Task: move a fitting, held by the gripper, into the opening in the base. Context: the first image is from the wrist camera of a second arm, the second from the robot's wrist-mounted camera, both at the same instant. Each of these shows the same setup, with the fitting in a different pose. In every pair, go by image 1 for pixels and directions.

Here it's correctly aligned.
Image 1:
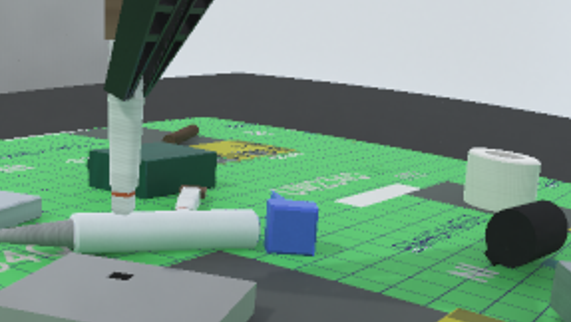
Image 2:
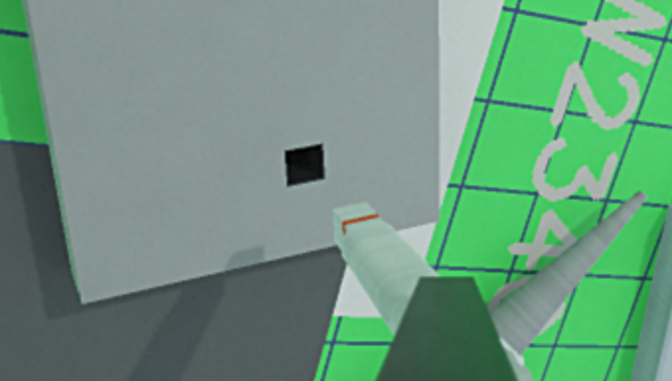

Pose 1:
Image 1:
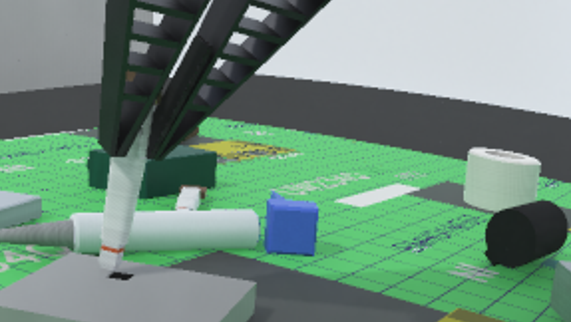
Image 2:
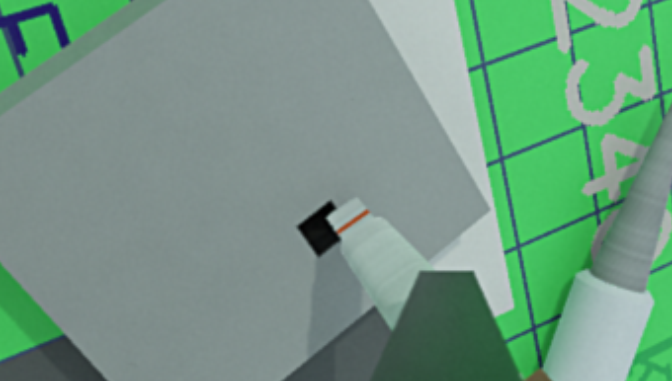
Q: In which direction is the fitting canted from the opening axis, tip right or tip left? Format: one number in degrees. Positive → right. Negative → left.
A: -8.2

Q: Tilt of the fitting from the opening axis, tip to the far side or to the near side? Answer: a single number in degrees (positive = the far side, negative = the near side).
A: -3.1

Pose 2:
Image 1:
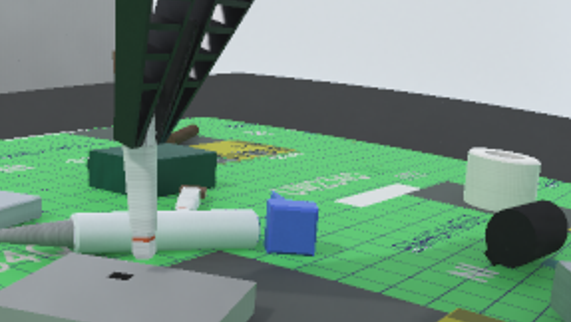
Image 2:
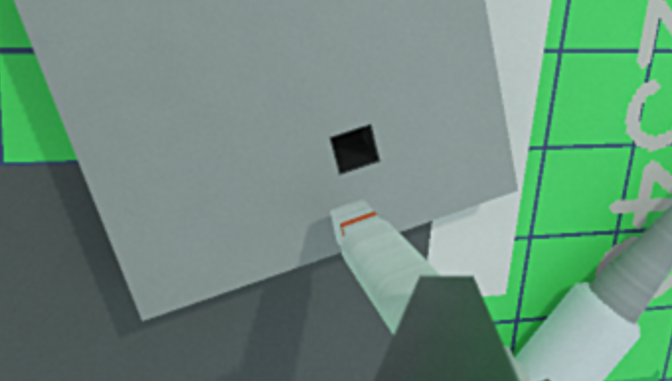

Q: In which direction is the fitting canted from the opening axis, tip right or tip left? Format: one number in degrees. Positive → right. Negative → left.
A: +4.6

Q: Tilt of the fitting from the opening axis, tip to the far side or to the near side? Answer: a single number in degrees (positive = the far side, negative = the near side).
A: -3.9
